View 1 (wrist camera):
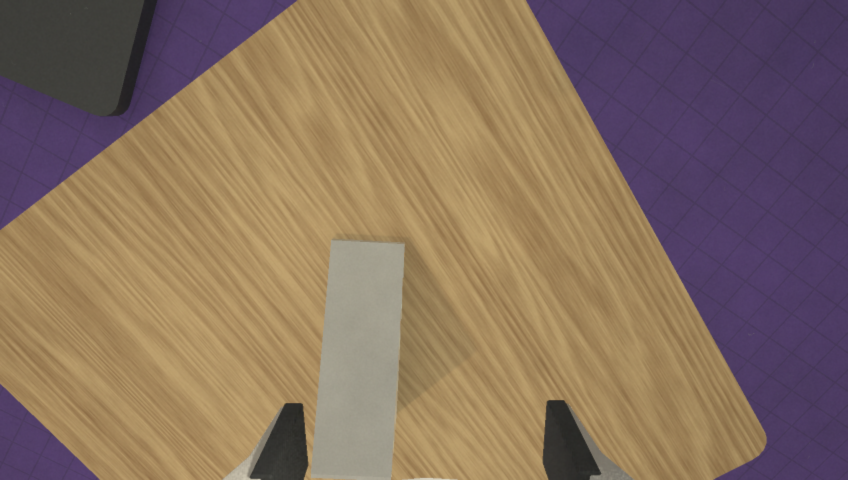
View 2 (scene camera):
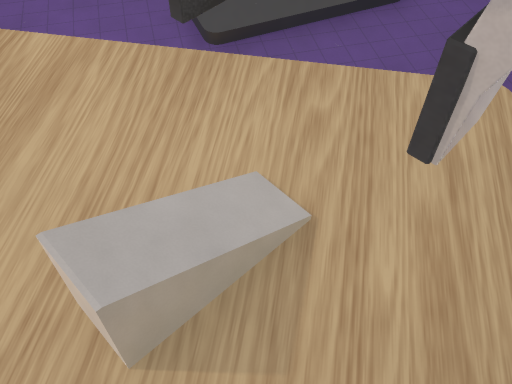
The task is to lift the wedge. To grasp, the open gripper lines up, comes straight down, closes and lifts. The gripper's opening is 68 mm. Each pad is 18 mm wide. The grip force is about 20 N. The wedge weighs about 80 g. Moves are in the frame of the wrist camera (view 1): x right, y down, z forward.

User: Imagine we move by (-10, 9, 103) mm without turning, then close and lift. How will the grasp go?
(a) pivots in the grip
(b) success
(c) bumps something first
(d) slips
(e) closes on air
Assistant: c

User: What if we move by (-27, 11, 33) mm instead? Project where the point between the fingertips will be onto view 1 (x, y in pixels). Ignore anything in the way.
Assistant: (350, 426)
